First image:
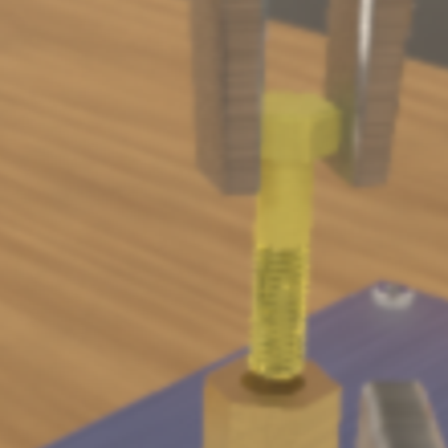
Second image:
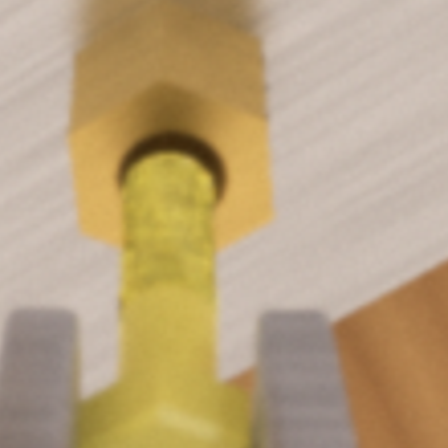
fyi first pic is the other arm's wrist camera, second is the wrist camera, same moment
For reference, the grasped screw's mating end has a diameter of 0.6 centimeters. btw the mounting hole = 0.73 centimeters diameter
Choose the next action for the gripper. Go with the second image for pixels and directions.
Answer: It's lined up and straight, so guide it straight in.
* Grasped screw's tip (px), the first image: (275, 367)
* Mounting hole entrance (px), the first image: (272, 381)
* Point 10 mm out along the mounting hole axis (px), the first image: (276, 297)
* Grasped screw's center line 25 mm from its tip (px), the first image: (286, 147)
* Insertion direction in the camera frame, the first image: [-0.01, 0.92, 0.39]
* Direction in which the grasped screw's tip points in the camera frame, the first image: [-0.01, 0.92, 0.40]
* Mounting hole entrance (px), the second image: (172, 179)
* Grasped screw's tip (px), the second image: (168, 191)
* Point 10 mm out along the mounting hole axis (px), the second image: (171, 265)
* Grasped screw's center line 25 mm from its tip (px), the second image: (167, 434)
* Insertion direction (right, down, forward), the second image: [0.01, -0.56, 0.83]
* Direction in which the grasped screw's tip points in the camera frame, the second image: [0.01, -0.55, 0.83]
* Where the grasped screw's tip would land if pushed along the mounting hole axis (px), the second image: (168, 177)
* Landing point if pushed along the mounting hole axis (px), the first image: (275, 381)
